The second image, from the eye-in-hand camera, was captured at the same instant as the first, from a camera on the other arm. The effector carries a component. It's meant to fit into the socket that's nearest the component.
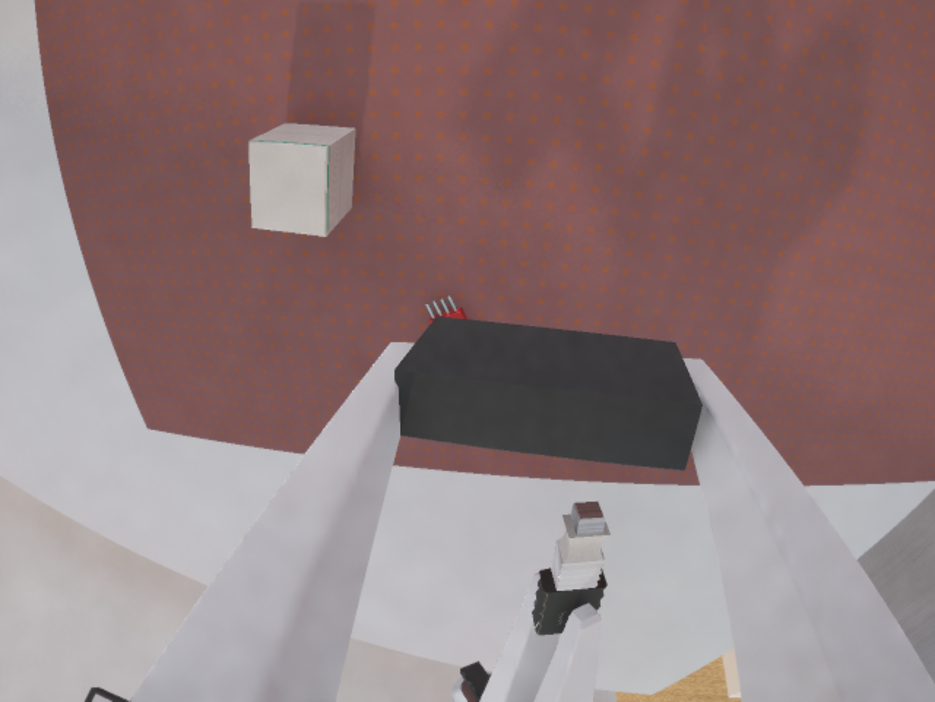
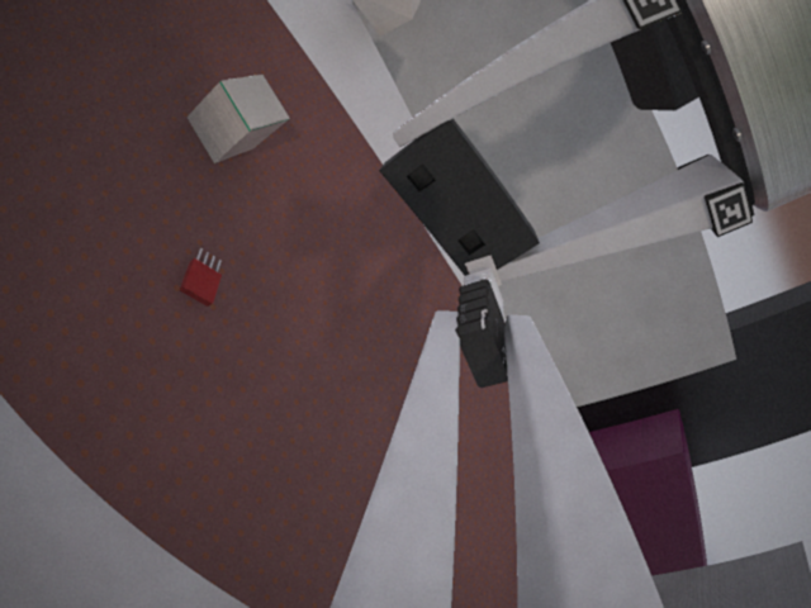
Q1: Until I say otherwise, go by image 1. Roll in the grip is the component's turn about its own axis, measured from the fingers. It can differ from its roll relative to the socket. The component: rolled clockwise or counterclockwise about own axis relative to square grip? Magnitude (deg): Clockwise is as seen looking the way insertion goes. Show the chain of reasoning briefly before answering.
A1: Across its tip, its midline runs from (577, 510) to (601, 509)
Square in the fingers, that would run from (580, 513) to (598, 505)
So it's rolled about 24° counterclockwise
Answer: 24° counterclockwise

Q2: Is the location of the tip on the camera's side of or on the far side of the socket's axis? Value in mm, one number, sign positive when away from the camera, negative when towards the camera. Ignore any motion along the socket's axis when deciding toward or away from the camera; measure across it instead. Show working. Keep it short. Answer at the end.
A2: Image 1: tip at (589, 509), socket at (605, 412)
Image 2: tip at (483, 266), socket at (471, 242)
Let g be the gap along the axis, d the offset away from image 1's camera, and s the offset to the right in image 1
s ≈ 0.8 mm
In image 1 it looks 26.0 mm out along the axis: 0.88 g - 0.47 d = 26.0
In image 2 it looks 8.4 mm out along the axis: 0.38 g + 0.59 d + 0.72 s = 8.4
Solving: g = 27.3 mm, d = -4.3 mm
Answer: -4.3

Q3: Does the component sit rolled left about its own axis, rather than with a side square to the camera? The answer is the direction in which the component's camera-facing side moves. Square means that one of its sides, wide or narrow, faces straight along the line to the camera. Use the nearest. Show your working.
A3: Across its tip, its midline runs from (577, 510) to (601, 509)
Square to the camera, that would run from (577, 507) to (601, 512)
So it's rolled about 22° right
Answer: no

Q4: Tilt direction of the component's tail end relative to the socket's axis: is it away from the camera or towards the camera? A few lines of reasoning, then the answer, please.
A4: Tip at (589, 509)
50 mm back along its center line: (562, 620)
If it were straight, that would be at (561, 625)
The difference has a component of 5.2 px away from the camera
At about 2.35 px/mm, that's 5.2 / 2.35 = 2.2 mm
Its tail end leans asin(2.2 / 50) = 3° that way, so its tip points towards the camera
Answer: away

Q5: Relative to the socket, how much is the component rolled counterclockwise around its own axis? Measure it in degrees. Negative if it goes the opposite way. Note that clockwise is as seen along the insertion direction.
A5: -15
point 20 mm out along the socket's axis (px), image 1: (593, 478)
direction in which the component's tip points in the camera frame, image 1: [0.03, -0.90, -0.43]
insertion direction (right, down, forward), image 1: [0.04, -0.92, -0.39]
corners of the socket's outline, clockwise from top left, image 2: (457, 240), (473, 229), (485, 245), (469, 255)
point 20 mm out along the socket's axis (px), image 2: (472, 263)
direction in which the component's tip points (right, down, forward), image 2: [0.14, -0.52, 0.84]
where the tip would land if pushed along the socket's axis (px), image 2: (480, 237)
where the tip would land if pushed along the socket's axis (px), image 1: (607, 421)

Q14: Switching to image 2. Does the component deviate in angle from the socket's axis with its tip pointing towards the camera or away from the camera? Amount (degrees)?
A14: 1° towards

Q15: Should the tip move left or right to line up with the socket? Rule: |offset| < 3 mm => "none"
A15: left

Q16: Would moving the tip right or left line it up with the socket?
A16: left
